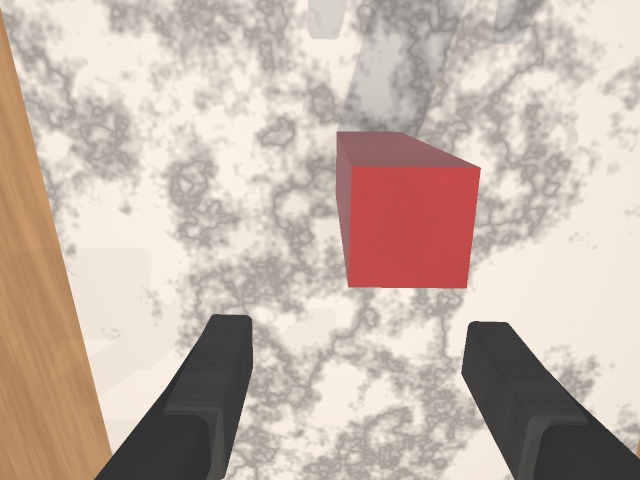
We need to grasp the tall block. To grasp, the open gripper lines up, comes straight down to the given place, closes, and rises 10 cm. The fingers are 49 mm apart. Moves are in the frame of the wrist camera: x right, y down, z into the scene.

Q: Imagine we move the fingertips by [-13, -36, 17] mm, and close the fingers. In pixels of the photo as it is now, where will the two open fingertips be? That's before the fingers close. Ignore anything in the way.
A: [213, 193] and [395, 198]

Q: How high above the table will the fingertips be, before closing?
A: 48 mm

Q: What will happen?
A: A finger hits the tall block on the way in.

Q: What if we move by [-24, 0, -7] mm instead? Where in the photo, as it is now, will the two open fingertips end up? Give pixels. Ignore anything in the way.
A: [136, 350] and [362, 356]

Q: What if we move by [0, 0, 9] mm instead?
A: [258, 334] and [452, 340]

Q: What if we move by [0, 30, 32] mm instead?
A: [268, 417] and [430, 421]

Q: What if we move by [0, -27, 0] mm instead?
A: [253, 227] and [464, 233]

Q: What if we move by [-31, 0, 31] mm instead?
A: [166, 319] and [328, 323]

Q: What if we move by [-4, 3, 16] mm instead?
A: [246, 341] and [430, 346]

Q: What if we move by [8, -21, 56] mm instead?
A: [300, 249] and [436, 252]

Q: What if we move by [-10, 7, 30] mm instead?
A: [233, 341] and [396, 346]
